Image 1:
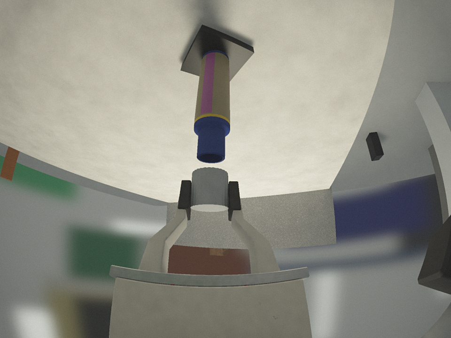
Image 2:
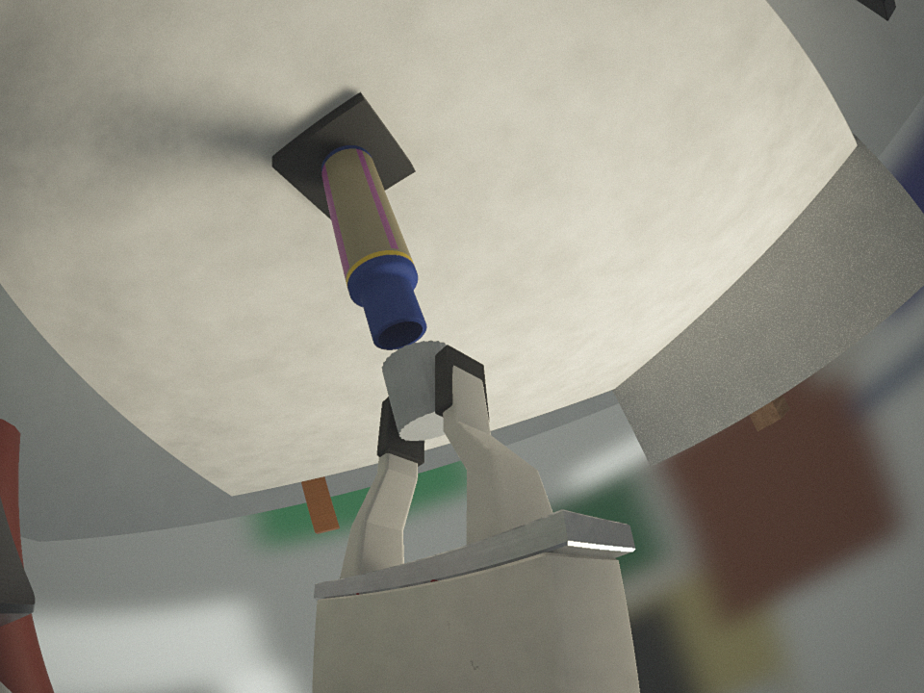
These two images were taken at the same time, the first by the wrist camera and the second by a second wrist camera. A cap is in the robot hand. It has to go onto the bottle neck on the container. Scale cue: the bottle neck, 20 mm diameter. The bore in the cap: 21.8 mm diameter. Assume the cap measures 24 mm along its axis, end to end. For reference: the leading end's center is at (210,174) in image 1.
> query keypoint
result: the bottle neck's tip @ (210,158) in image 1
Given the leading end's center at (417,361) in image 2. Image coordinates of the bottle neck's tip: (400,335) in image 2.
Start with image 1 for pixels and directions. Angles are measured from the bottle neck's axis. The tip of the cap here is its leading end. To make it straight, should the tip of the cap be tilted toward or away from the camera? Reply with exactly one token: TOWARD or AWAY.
TOWARD
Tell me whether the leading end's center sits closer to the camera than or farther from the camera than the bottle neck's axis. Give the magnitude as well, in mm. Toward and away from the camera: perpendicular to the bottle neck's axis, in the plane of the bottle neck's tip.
Farther, 3.8 mm
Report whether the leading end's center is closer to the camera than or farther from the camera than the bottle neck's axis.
Farther
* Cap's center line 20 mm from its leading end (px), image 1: (209,202)
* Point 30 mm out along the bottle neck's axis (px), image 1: (209,201)
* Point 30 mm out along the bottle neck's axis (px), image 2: (427,412)
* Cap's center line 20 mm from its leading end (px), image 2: (433,413)
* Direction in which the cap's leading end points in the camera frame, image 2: [-0.31, -0.82, 0.48]
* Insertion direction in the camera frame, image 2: [-0.36, -0.83, 0.43]
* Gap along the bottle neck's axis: 10.5 mm
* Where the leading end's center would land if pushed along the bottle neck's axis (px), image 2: (408,336)
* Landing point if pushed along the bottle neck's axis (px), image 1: (210,160)
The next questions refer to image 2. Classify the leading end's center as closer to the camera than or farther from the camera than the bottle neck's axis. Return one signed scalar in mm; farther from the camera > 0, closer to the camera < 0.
2.9
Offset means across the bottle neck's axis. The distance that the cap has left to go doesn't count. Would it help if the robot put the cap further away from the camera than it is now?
No
